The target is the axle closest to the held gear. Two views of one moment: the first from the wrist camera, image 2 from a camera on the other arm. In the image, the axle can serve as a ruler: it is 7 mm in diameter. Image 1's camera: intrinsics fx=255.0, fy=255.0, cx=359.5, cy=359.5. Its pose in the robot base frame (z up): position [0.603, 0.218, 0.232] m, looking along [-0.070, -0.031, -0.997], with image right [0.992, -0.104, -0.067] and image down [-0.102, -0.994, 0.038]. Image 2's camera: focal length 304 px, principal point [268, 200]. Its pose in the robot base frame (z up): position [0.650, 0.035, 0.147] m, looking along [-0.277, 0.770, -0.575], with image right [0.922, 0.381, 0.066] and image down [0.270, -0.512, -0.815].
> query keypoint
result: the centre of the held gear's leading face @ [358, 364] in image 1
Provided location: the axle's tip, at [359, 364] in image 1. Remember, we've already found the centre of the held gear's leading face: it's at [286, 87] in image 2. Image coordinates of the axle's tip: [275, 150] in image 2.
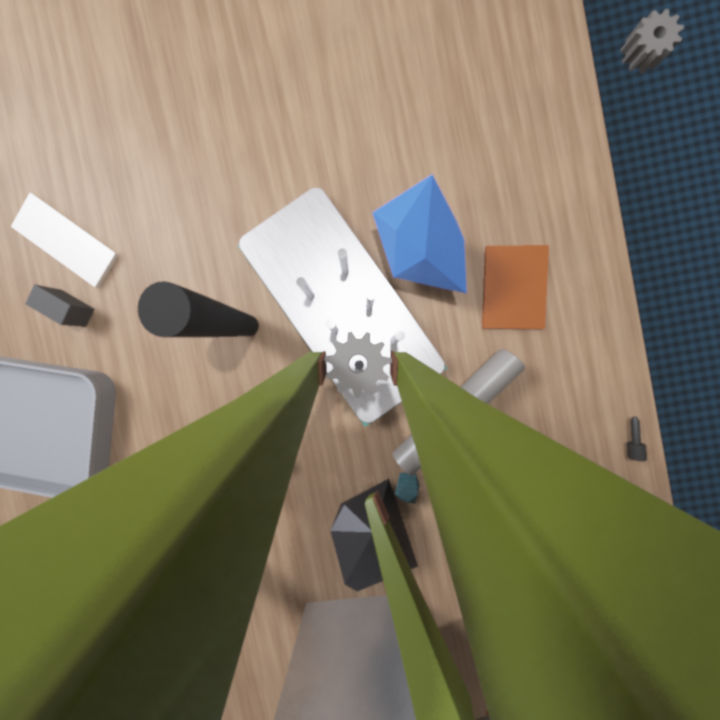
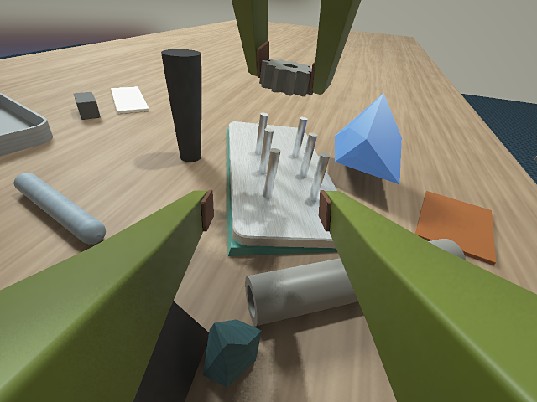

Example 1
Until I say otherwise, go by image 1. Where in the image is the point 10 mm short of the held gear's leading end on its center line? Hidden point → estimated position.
[358, 363]

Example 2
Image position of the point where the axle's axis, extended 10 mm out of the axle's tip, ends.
[359, 364]

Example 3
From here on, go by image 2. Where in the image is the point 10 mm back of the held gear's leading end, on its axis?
[289, 70]

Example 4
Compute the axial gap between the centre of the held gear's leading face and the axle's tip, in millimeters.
40.3 mm

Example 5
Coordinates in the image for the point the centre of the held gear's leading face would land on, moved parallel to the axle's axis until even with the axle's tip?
[275, 149]

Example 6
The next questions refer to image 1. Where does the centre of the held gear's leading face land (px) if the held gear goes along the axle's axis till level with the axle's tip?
[358, 363]

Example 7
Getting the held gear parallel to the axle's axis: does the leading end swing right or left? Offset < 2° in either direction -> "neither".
neither
